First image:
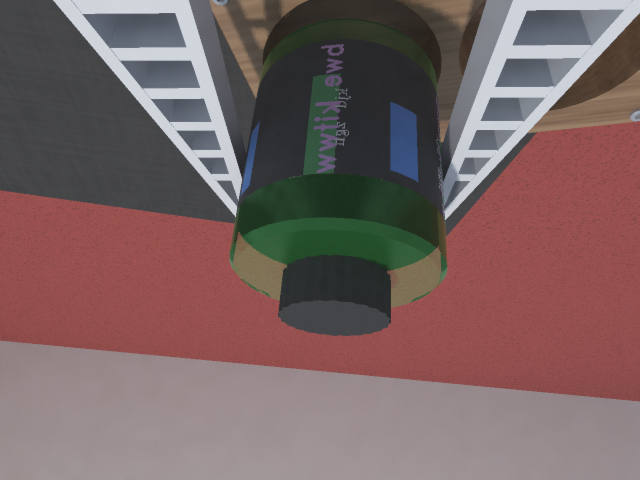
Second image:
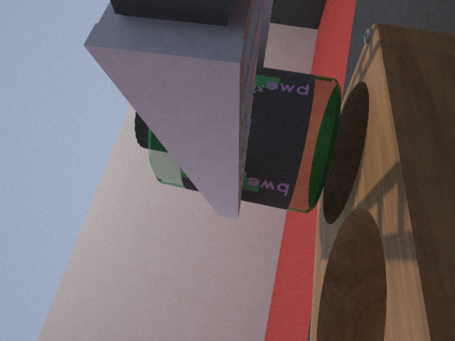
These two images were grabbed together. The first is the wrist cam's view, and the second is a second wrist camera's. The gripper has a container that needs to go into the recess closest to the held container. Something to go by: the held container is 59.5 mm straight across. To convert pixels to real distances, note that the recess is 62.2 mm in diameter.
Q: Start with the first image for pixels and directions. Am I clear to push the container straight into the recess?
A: Yes. It's lined up and straight, so guide it straight in.
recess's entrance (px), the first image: [350, 73]
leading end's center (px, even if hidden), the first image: [347, 90]
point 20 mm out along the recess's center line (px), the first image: [348, 116]
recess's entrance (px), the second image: [342, 154]
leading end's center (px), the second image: [322, 148]
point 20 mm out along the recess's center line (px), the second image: [296, 145]
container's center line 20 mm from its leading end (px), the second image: [277, 140]
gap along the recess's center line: 8.6 mm
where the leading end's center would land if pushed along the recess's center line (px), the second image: [342, 152]
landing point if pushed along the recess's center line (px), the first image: [348, 72]
